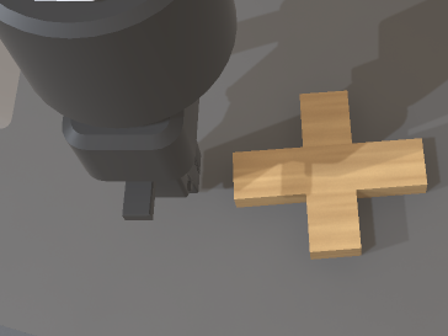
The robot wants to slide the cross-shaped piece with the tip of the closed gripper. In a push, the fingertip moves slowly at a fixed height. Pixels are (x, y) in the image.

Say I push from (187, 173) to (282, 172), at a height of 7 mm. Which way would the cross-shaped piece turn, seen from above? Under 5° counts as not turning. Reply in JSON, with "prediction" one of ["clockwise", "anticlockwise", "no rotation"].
{"prediction": "no rotation"}
